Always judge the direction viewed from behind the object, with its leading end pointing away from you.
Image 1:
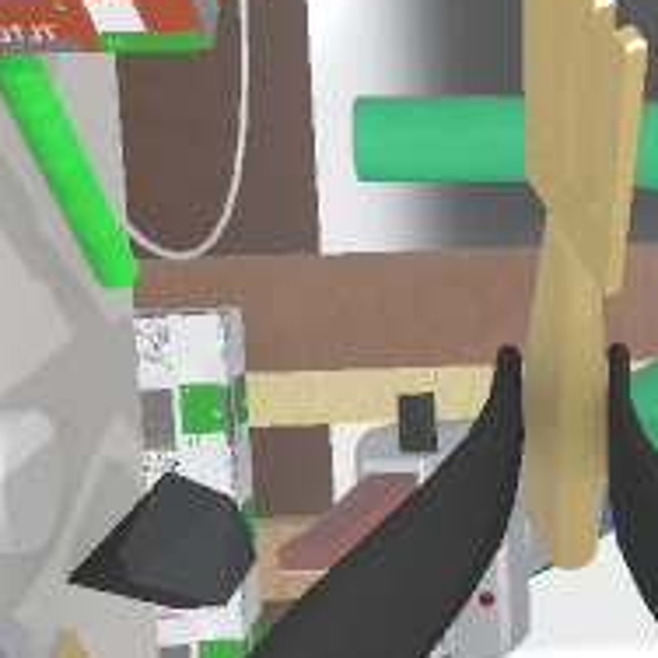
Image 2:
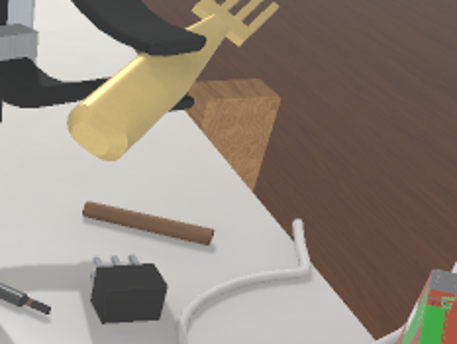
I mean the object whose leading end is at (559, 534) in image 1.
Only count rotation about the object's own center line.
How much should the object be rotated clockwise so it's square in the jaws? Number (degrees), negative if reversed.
29
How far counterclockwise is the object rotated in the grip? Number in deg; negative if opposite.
29
